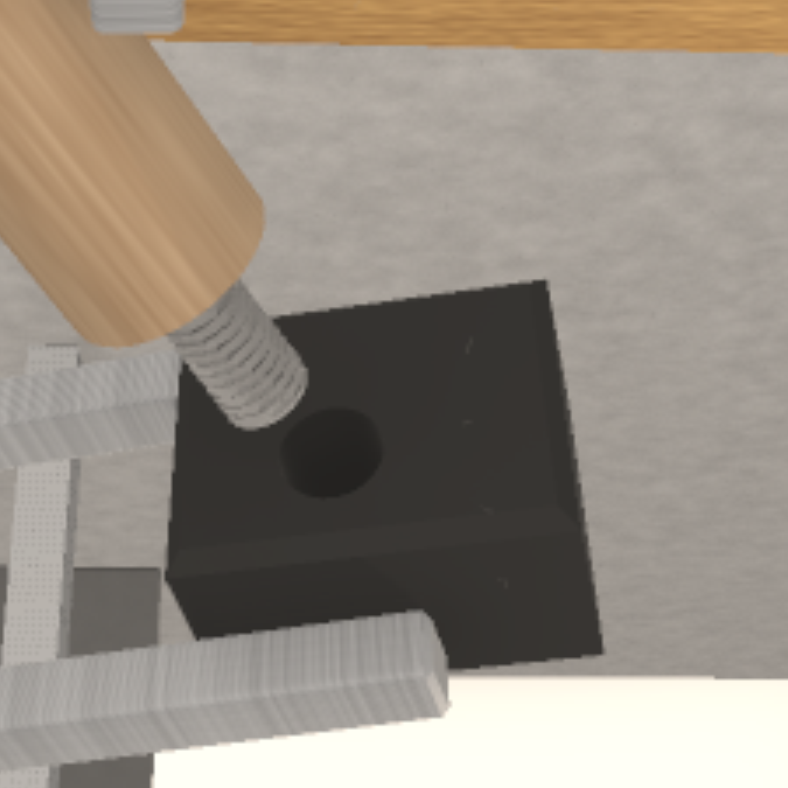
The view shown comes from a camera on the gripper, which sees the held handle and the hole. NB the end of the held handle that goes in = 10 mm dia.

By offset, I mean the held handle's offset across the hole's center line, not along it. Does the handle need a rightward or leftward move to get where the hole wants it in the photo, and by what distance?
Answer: Rightward, 4.1 mm

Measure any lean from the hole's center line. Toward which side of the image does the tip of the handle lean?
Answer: Right

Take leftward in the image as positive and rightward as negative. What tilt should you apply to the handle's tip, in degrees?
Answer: 13°

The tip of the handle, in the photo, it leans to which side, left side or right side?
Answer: right

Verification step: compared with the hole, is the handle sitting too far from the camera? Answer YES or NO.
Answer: YES

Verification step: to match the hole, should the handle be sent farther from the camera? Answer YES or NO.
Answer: NO

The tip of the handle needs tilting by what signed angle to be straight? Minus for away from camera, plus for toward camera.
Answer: -12°

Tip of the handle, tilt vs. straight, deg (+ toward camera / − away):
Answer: 12°
